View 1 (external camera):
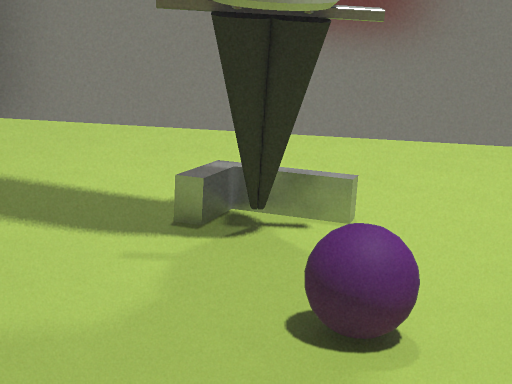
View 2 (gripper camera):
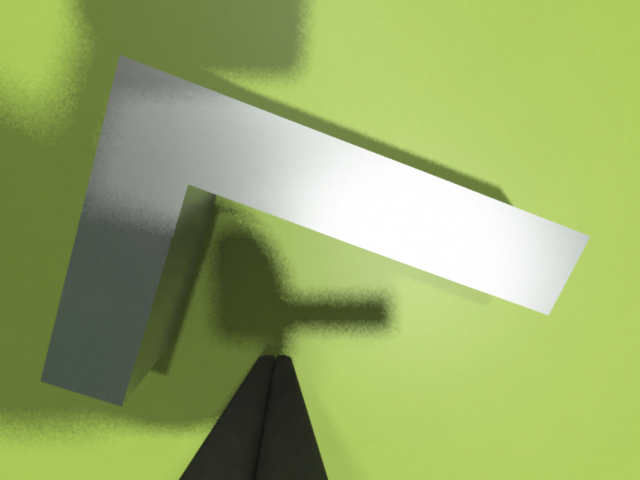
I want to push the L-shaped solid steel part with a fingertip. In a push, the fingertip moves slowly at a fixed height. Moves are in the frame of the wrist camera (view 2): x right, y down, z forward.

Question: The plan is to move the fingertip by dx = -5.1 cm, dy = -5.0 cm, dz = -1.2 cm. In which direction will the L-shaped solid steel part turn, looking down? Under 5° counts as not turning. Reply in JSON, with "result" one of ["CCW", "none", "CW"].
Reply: {"result": "CW"}

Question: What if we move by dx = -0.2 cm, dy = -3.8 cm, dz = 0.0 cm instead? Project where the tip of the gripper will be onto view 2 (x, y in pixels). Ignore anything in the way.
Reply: (267, 213)

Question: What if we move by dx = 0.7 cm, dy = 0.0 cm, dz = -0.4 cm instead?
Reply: (302, 373)

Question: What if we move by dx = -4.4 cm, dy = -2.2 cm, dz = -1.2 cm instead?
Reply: (65, 282)
